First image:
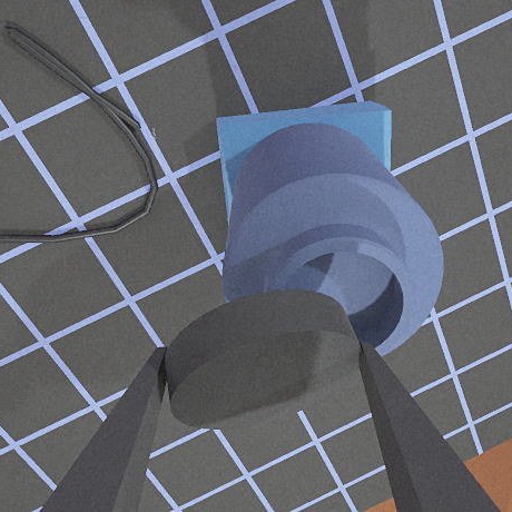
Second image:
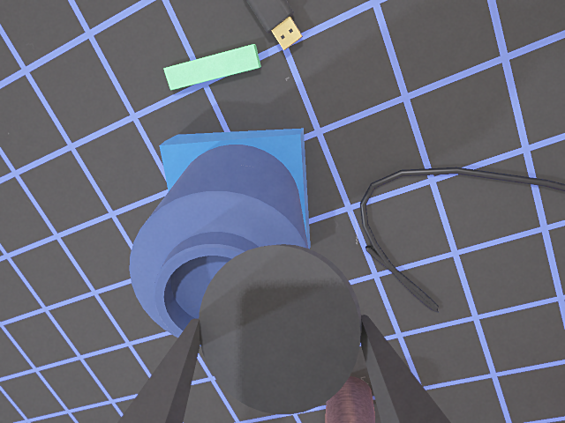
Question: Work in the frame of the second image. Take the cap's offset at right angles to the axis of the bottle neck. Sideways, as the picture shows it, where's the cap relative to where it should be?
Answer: Too far right
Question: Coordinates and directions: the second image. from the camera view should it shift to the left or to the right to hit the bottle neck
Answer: to the left
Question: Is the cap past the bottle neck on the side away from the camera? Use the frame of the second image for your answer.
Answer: No
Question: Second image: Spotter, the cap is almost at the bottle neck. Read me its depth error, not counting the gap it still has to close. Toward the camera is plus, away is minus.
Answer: +5.0 mm
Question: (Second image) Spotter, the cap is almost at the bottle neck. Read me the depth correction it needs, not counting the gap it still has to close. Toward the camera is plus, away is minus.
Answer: -5.0 mm
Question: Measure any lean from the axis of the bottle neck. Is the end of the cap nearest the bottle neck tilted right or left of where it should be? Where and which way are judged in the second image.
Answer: right
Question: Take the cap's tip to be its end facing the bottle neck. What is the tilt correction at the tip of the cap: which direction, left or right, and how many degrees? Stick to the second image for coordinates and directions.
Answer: Left, 17°
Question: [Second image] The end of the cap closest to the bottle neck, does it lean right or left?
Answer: It leans right.
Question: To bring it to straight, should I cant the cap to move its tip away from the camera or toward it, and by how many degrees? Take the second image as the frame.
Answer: Tip toward the camera, 23°
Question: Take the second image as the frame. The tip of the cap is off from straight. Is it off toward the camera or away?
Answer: away
